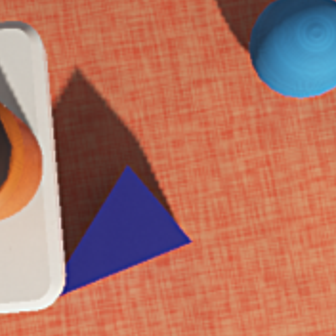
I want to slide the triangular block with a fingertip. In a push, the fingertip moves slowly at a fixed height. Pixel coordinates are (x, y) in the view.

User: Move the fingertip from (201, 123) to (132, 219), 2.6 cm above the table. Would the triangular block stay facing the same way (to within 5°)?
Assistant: Yes.

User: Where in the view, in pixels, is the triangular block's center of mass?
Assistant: (121, 235)

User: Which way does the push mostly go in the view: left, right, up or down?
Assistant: down
